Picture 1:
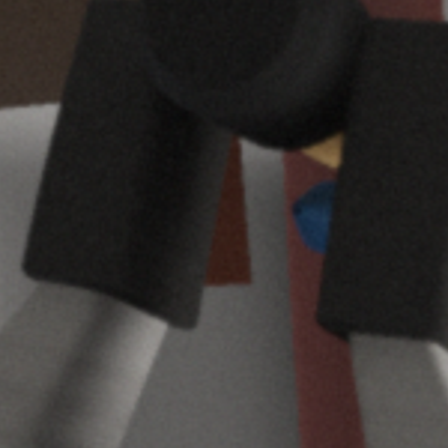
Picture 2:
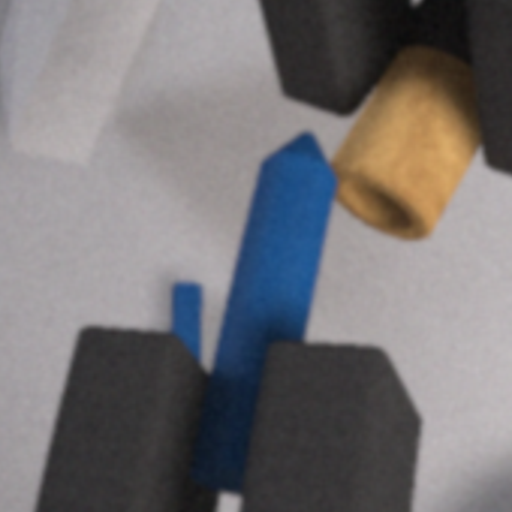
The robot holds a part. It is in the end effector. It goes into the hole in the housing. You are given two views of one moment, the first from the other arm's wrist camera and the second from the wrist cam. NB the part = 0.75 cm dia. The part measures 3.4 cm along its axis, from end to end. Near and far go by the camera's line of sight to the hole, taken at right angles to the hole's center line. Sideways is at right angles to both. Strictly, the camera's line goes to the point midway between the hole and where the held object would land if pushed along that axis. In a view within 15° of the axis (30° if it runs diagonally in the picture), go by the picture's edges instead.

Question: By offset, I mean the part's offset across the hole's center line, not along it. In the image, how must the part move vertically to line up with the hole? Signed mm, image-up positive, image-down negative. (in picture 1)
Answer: +11 mm
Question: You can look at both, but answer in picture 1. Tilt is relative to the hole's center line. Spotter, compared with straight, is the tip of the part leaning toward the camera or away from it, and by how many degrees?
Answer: Away from the camera, 18°
